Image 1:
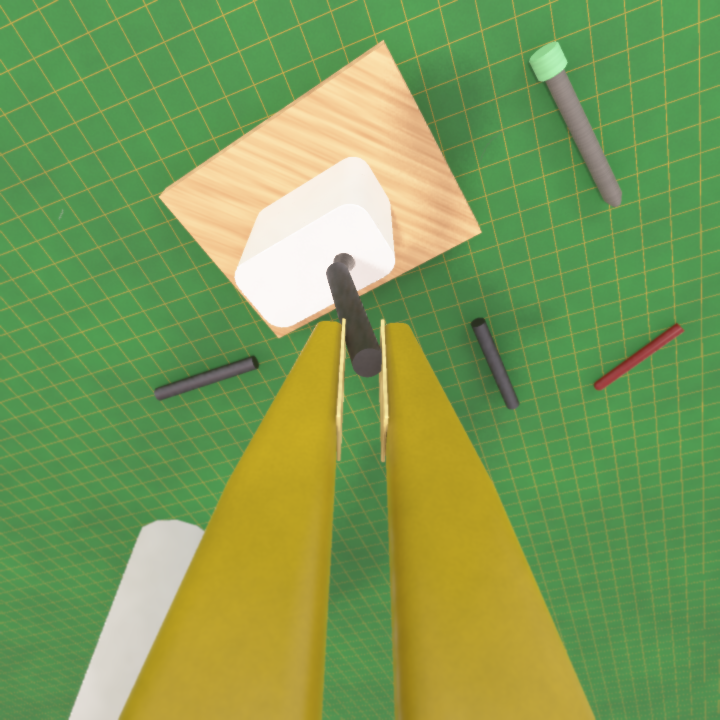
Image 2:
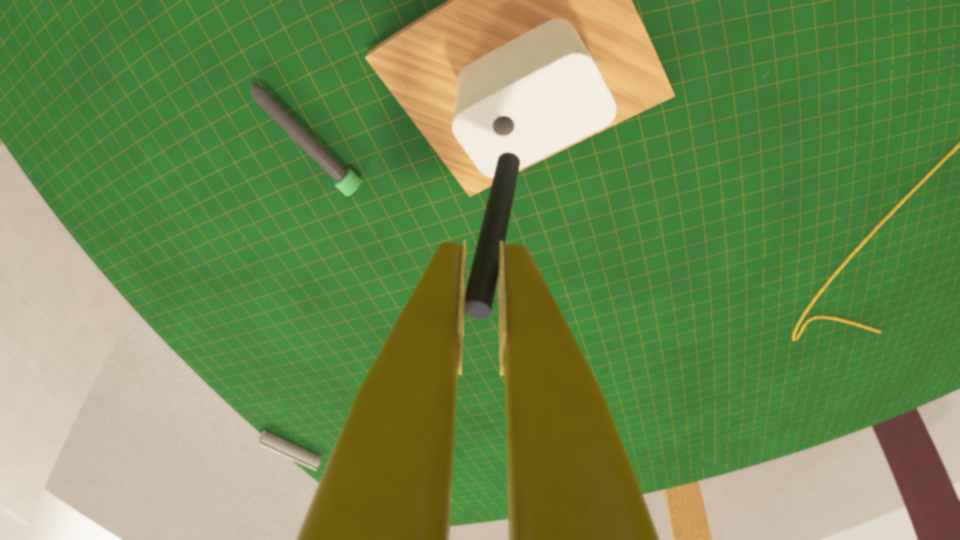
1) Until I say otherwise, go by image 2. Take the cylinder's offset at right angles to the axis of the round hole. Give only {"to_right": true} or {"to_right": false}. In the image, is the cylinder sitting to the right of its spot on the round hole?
{"to_right": true}
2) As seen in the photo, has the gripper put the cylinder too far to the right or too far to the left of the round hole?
It has put it too far to the right.
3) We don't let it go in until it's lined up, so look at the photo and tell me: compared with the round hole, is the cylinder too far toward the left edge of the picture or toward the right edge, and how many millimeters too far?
Toward the right edge, 0.9 mm
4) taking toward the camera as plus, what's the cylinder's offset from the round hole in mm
-5.2 mm
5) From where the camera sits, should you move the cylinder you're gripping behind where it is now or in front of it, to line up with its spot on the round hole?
In front
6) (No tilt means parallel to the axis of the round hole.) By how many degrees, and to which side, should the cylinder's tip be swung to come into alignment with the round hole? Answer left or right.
10 degrees, left
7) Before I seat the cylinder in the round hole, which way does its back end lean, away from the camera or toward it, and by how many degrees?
Away from the camera, by 8 degrees.
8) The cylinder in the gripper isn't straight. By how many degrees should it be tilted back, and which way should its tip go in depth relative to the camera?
8°, tip away from the camera
